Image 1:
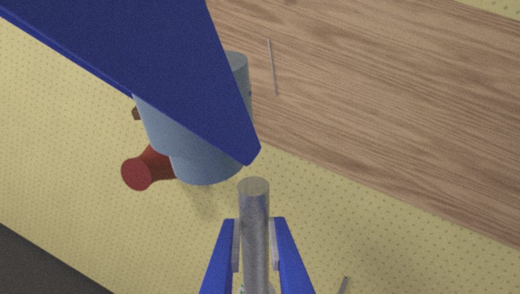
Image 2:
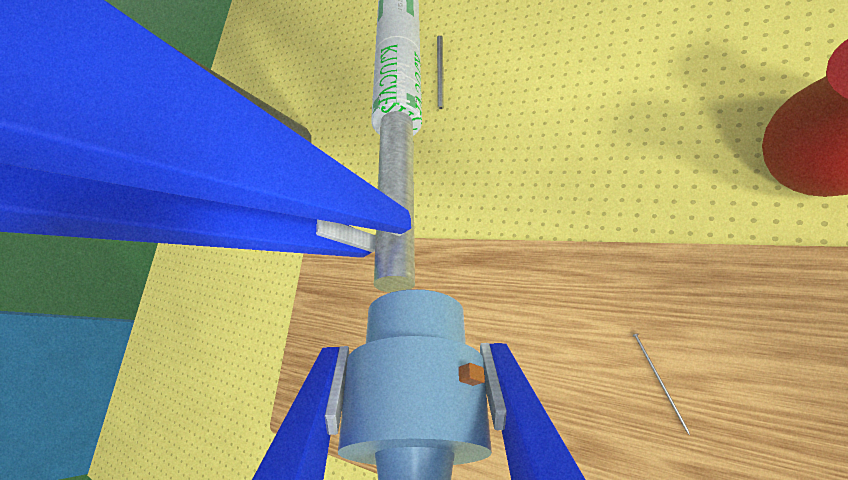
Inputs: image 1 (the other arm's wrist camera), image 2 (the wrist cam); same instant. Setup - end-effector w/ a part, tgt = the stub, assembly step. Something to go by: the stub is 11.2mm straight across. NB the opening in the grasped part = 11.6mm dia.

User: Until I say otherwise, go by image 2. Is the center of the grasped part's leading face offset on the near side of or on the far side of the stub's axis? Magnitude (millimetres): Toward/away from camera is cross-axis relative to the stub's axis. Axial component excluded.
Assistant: 12.2 mm to the near side
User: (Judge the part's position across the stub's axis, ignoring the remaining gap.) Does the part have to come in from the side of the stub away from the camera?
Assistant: No
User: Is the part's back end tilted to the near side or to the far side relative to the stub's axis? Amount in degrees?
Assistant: 6.1° to the near side
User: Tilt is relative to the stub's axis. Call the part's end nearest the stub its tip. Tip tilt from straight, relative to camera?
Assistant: 6.1° away from the camera.
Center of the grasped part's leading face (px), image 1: (210, 161)
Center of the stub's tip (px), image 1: (253, 185)
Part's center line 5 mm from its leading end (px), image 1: (207, 148)
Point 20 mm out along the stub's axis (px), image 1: (251, 132)
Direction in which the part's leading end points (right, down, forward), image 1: [0.08, 0.84, 0.54]
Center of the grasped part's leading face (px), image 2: (415, 312)
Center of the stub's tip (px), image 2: (394, 284)
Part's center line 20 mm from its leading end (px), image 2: (415, 401)
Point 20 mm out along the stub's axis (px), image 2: (393, 359)
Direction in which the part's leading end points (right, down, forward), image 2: [0.00, -0.80, 0.60]
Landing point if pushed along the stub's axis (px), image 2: (415, 264)
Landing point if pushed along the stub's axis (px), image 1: (214, 193)
